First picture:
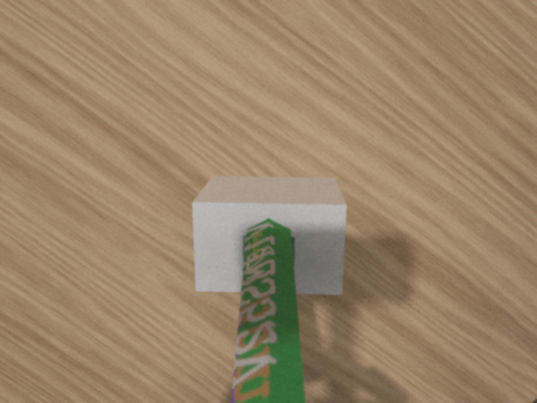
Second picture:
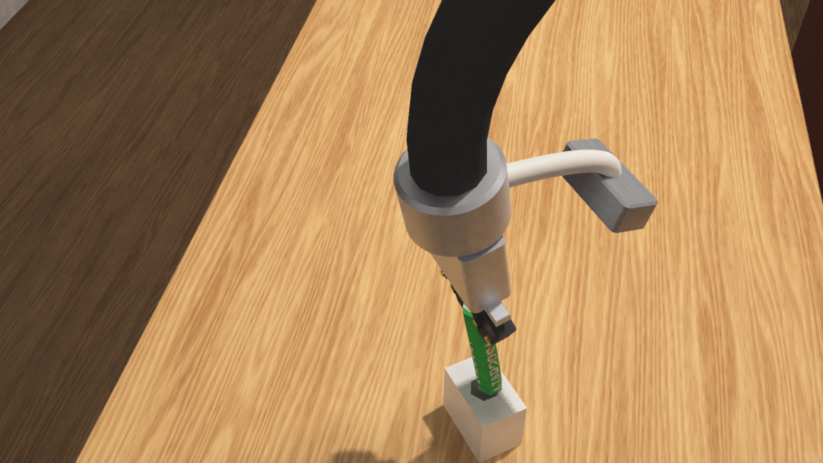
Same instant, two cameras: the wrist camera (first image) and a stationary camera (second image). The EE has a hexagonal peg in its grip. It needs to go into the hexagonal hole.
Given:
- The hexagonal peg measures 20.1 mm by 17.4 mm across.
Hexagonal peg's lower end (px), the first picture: (268, 240)
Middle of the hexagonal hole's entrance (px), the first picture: (268, 251)
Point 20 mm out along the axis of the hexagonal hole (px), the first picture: (266, 271)
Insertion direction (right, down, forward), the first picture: [0.05, -0.26, 0.96]
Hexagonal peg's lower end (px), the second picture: (490, 383)
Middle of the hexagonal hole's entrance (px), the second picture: (484, 388)
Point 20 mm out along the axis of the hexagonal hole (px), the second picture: (485, 372)
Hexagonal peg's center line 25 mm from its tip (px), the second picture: (487, 368)
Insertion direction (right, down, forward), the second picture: [0.00, 0.71, 0.70]
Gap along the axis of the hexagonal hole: 2.1 mm
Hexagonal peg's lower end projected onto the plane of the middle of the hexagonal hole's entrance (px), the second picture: (490, 385)
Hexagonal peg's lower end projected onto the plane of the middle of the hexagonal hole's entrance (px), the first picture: (268, 238)
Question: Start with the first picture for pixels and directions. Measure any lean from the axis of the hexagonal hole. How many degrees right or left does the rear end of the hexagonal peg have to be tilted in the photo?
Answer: 4° left.
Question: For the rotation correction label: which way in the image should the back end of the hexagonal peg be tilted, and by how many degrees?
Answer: Left, 4°
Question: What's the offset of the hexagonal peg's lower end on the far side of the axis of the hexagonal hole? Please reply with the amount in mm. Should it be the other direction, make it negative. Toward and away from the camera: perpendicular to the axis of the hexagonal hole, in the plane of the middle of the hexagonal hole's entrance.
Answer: -5.3
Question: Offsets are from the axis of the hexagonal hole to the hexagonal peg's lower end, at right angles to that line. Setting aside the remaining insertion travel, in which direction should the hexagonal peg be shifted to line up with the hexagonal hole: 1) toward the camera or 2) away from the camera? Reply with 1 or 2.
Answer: 2
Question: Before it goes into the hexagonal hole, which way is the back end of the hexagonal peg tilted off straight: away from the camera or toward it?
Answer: The back end is tilted 11° away from the camera.
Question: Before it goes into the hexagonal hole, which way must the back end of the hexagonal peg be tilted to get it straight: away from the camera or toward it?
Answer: The back end must be tilted 11° toward the camera.
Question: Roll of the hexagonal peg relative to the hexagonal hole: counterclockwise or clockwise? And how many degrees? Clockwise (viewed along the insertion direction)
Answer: 0 degrees
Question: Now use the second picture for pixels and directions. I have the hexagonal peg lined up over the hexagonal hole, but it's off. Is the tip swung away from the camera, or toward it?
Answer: Away from the camera.
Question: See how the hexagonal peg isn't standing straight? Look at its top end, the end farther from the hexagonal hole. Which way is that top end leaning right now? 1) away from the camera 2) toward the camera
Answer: 2
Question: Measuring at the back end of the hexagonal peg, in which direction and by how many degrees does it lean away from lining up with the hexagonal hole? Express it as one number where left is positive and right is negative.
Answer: +8°
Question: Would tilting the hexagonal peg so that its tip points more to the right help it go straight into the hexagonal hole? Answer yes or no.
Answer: no
